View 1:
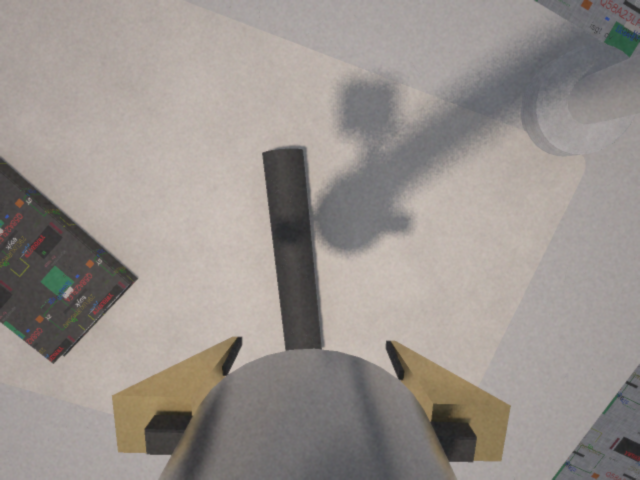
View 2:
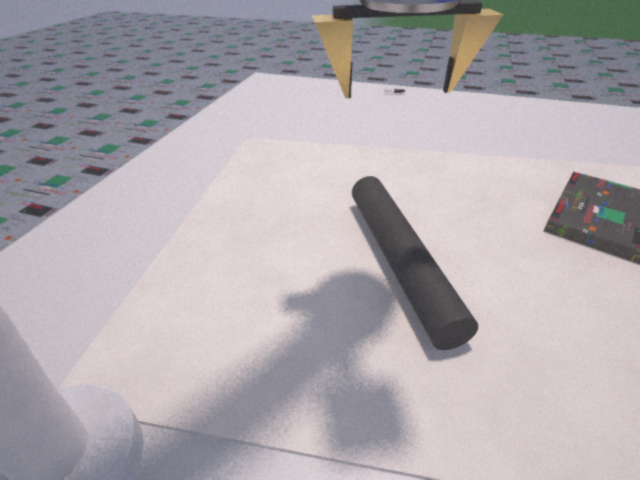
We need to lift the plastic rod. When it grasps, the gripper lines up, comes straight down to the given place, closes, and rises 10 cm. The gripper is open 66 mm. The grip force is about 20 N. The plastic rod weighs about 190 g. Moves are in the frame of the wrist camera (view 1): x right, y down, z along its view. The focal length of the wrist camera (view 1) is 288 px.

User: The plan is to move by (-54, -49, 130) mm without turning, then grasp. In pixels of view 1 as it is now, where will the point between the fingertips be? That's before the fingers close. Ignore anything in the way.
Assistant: (257, 238)

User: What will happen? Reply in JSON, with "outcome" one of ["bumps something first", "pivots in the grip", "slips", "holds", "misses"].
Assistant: {"outcome": "bumps something first"}
